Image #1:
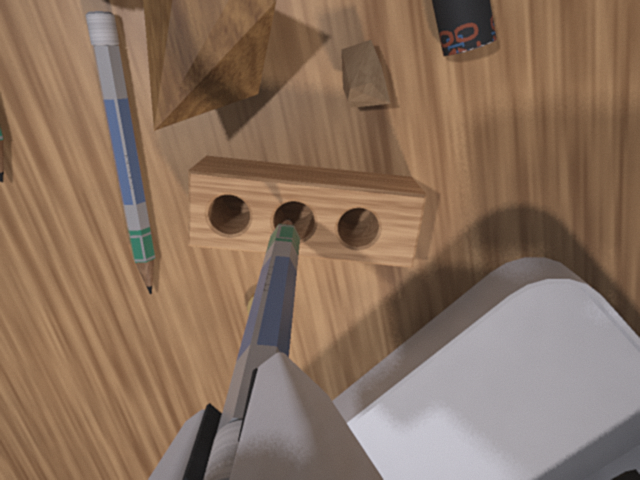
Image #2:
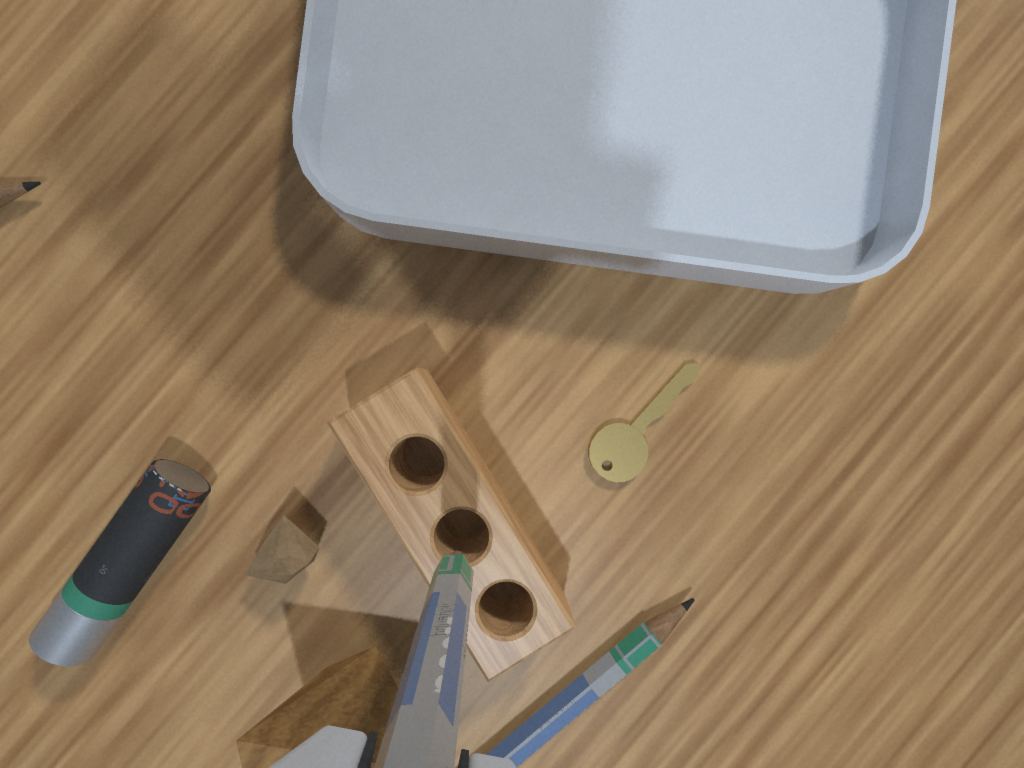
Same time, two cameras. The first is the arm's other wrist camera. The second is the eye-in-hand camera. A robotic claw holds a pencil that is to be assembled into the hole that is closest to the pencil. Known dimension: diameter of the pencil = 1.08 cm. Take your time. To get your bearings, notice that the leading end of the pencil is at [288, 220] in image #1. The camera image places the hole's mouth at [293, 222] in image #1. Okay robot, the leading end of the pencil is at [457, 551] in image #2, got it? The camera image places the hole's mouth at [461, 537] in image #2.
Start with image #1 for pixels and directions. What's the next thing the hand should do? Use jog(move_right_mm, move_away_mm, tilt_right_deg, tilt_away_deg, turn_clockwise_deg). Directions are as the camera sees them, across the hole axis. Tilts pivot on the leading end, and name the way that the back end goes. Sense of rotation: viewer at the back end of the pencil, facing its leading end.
jog(2.3, 2.1, 0, 0, 0)

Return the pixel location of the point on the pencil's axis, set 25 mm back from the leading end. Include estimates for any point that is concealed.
[284, 242]

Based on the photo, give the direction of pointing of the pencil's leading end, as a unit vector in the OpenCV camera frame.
[0.00, -0.35, 0.94]

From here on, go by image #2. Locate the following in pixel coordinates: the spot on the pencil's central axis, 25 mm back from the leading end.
[452, 578]

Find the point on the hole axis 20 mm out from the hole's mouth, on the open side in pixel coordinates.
[457, 556]

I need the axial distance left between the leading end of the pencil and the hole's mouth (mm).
4.6

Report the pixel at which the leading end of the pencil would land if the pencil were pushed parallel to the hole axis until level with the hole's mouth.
[458, 547]

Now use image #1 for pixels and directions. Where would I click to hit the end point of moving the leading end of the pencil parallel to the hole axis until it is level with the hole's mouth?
[289, 216]

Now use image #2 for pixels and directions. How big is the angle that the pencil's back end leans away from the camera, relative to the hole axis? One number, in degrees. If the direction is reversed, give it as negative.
0
